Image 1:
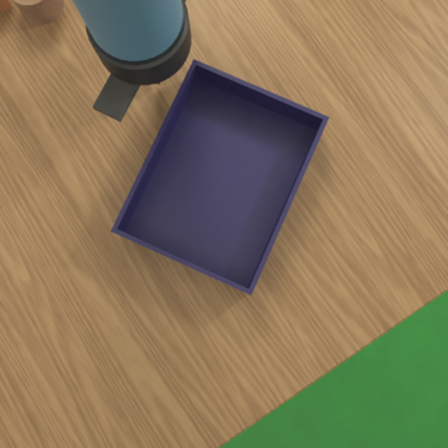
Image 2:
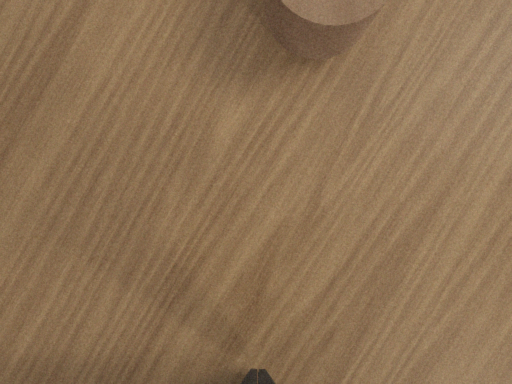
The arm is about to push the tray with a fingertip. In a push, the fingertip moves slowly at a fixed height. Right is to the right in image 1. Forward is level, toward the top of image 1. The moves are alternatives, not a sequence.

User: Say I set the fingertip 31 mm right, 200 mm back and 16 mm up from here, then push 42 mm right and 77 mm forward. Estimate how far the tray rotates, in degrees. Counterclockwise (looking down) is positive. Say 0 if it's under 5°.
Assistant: 13

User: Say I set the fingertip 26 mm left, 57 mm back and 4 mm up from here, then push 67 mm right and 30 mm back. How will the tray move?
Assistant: It slides along with almost no turn.

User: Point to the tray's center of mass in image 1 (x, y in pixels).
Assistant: (221, 178)

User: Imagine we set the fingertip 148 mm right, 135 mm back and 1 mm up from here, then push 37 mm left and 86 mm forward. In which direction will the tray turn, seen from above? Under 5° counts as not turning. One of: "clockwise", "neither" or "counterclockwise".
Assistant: counterclockwise

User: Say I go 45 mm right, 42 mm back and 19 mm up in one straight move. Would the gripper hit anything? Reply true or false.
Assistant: true

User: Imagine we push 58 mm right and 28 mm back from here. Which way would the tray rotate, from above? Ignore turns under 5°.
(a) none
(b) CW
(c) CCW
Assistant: b

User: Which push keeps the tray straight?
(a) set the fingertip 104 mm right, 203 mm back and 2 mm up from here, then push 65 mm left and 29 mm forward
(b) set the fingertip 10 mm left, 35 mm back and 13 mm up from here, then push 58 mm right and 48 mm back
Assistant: (b)

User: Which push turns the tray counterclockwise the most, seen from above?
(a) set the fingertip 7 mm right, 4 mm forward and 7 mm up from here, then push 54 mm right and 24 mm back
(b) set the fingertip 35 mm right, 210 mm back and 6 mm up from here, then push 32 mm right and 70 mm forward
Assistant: (b)

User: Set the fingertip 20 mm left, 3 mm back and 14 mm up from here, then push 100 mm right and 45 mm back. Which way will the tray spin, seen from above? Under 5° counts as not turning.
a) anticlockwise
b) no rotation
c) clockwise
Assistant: c

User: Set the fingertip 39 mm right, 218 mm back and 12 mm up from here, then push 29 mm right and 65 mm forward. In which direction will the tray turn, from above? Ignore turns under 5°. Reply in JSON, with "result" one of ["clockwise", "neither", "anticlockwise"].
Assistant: {"result": "anticlockwise"}

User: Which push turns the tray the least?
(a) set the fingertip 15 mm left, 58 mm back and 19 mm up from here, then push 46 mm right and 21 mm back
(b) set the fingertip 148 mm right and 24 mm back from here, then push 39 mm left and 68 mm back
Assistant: (a)

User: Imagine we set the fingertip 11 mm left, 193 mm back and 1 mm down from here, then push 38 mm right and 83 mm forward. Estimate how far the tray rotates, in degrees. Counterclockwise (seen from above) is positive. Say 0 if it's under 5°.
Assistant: -11

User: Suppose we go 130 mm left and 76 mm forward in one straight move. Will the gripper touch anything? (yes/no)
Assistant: yes
